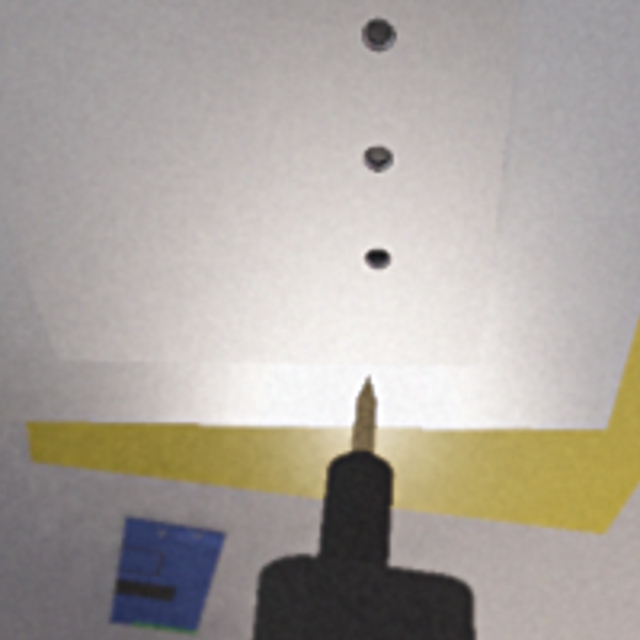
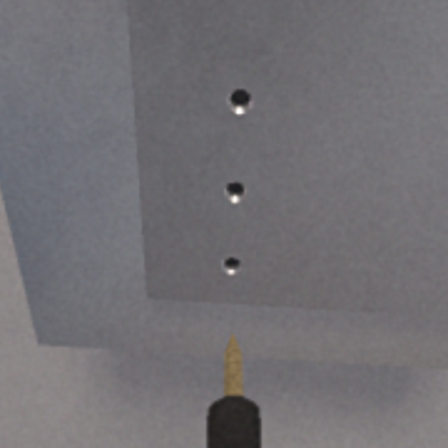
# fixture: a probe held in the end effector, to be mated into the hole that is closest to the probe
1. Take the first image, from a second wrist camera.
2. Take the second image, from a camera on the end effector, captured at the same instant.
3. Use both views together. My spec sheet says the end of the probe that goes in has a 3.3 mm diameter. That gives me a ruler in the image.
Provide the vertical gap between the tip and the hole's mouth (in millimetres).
45 mm

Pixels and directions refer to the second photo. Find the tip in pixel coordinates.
(232, 334)

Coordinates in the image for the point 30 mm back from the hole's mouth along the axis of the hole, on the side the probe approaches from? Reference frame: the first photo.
(375, 285)

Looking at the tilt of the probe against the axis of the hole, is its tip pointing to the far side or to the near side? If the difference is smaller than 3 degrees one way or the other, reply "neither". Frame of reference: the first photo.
neither

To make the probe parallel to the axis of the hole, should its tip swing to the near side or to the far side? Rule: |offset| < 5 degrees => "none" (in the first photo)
none

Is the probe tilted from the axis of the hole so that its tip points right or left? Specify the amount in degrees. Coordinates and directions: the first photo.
right, 3 degrees

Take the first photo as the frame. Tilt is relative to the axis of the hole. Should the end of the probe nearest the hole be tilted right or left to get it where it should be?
left

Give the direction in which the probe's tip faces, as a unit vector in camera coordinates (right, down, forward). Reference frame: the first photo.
[0.03, -0.81, 0.59]

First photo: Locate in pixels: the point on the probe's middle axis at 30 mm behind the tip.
(353, 554)

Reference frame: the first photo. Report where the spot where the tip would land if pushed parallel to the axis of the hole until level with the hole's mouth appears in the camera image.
(373, 175)

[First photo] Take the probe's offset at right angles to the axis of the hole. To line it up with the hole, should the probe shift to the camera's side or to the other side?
the camera's side

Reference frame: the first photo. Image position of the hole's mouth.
(378, 158)

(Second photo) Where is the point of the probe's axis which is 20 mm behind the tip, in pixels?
(234, 425)

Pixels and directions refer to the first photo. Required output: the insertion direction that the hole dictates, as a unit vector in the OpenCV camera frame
[-0.01, -0.82, 0.58]

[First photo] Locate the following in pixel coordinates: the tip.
(368, 375)

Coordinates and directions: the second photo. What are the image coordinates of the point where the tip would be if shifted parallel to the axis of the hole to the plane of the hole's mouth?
(239, 179)

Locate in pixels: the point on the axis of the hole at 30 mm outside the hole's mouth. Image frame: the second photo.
(230, 289)

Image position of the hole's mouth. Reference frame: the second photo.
(235, 191)
